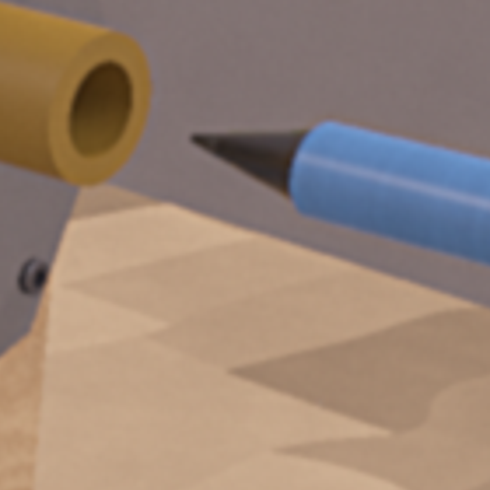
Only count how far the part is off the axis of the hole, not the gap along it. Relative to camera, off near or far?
Far
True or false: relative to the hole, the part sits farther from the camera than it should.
True
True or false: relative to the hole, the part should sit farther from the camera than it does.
False
